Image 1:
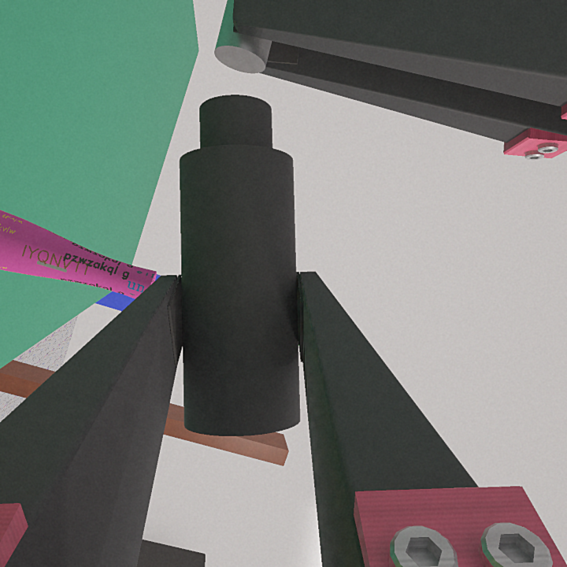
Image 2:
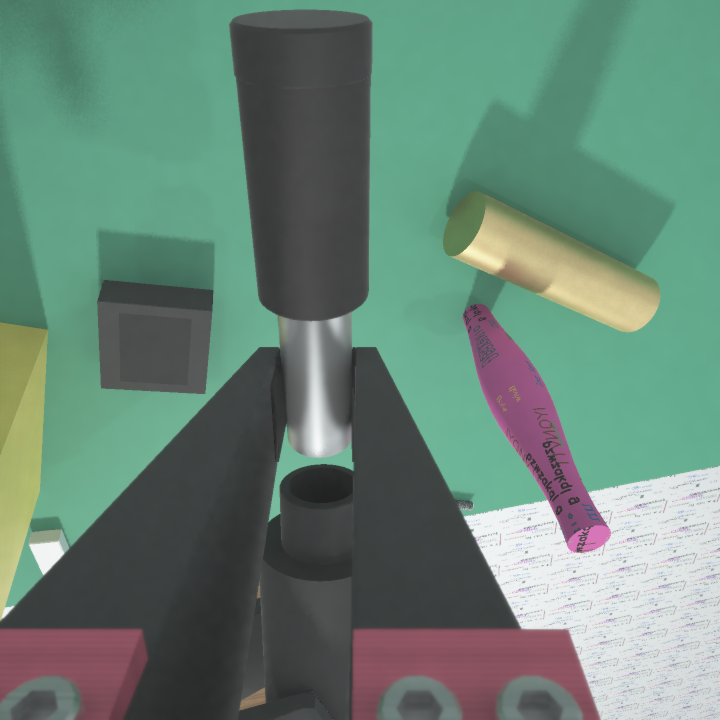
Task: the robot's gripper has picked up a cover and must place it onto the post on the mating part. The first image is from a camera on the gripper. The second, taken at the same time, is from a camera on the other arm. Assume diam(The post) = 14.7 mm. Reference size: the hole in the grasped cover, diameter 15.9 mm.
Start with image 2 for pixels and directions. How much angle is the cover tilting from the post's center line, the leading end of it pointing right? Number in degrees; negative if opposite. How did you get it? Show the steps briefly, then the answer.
Leading end at (322, 484)
50 mm back along its center line: (323, 651)
If it were straight, that would be at (328, 610)
The difference has a component of 5.9 px left
At about 3.69 px/mm, that's 5.9 / 3.69 = 1.6 mm
Its back end leans asin(1.6 / 50) = 2° that way, so its leading end points right
Answer: 2
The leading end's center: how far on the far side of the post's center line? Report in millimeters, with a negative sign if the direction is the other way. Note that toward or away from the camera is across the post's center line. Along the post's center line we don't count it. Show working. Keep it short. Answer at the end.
Image 2: leading end at (322, 484), post at (320, 435)
Image 1: leading end at (235, 109), post at (239, 60)
Let g be the gap along the axis, d the offset away from image 2's camera, and s the offset to the right in image 2
s ≈ -0.1 mm
In image 2 it looks 11.6 mm out along the axis: 0.75 g - 0.66 d = 11.6
In image 1 it looks 2.1 mm across the axis (right is positive): -1.0 d + 0.09 s = 2.1
Solving: g = 13.6 mm, d = -2.1 mm
Answer: -2.1
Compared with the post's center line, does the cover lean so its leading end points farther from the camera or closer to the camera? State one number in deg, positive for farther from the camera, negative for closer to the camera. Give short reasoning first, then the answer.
Leading end at (322, 484)
50 mm back along its center line: (323, 651)
If it were straight, that would be at (328, 610)
The difference has a component of 43.9 px closer to the camera
At about 3.38 px/mm, that's 43.9 / 3.38 = 13.0 mm
Its back end leans asin(13.0 / 50) = 15° that way, so its leading end points farther from the camera
Answer: 15
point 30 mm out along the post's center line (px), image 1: (214, 163)
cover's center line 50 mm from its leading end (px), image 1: (239, 287)
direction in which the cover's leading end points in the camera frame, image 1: [-0.03, -1.00, 0.04]
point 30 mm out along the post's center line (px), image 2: (324, 524)
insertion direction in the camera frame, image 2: [0.00, -0.82, -0.57]
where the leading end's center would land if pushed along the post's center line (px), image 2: (320, 441)
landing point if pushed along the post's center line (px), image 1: (247, 62)
